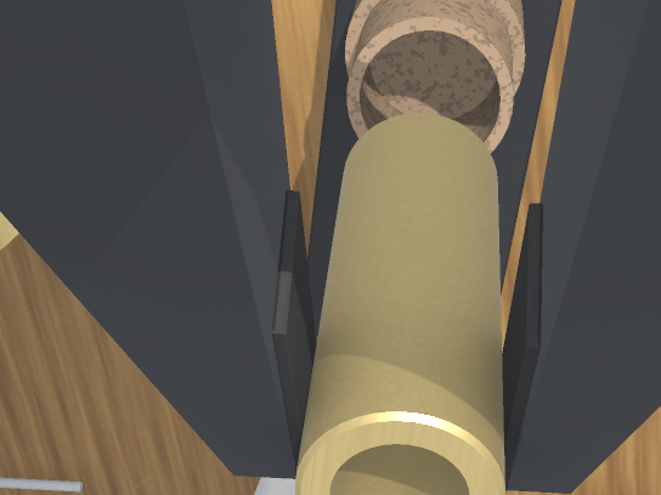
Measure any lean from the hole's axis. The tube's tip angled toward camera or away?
toward

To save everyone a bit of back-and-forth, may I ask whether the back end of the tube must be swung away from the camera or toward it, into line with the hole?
Toward

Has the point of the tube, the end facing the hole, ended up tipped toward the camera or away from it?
Toward the camera
